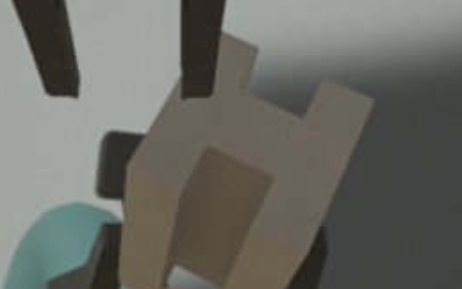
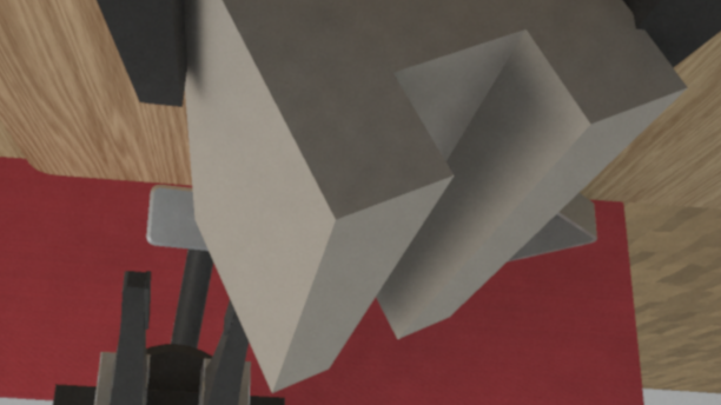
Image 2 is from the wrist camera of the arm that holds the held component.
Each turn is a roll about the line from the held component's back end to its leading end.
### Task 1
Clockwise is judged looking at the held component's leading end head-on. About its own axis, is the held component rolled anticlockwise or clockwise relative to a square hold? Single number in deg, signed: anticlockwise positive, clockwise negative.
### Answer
-27
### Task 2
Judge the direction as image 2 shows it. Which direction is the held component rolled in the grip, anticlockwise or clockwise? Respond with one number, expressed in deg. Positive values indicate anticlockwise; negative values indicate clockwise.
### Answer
27
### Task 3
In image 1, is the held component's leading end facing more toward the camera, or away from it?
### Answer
toward
